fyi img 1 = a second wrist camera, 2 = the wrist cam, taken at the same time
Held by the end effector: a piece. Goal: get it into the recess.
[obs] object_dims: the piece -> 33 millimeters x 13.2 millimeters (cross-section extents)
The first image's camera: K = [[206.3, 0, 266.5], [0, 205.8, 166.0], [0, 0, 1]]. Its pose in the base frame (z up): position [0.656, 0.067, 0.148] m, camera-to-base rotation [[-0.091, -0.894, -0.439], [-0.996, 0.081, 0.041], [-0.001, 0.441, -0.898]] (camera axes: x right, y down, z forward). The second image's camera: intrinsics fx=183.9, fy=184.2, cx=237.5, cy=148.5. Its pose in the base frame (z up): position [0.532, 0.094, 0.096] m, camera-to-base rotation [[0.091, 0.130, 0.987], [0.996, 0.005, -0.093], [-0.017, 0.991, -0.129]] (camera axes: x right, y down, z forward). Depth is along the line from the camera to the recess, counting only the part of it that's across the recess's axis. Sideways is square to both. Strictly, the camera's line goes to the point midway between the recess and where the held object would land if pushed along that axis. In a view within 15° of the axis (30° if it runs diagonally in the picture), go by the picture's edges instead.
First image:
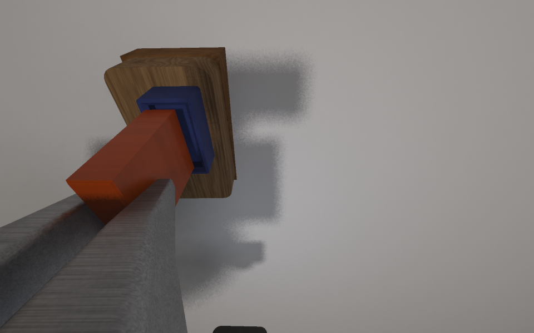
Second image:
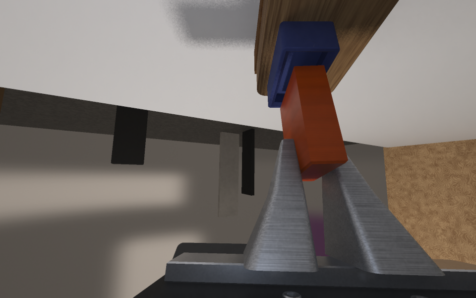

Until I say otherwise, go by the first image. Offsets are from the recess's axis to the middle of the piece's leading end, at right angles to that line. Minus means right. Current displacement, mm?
1.9 mm

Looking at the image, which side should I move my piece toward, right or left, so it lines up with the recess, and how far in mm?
Right, 1.9 mm

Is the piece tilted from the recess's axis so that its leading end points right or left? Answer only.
right

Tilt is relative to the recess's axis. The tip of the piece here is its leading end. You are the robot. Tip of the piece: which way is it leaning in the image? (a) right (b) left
a
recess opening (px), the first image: (177, 141)
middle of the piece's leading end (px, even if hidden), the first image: (172, 140)
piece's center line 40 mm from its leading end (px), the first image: (127, 205)
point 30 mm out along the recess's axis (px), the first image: (151, 184)
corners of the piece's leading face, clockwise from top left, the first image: (148, 110), (174, 110), (192, 165), (171, 165)
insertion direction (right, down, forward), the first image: [0.00, -0.64, 0.77]
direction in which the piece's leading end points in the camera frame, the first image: [0.04, -0.64, 0.76]
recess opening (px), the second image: (296, 84)
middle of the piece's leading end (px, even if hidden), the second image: (298, 89)
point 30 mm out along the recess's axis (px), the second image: (303, 136)
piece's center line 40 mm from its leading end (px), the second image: (310, 161)
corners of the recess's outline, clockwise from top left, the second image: (289, 54), (328, 55), (302, 105), (274, 104)
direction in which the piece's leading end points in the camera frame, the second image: [-0.02, -0.93, 0.37]
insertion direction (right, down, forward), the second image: [0.02, -0.93, 0.36]
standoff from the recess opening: 1.6 mm
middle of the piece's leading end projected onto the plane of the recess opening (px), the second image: (298, 86)
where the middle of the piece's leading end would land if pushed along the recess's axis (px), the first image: (173, 138)
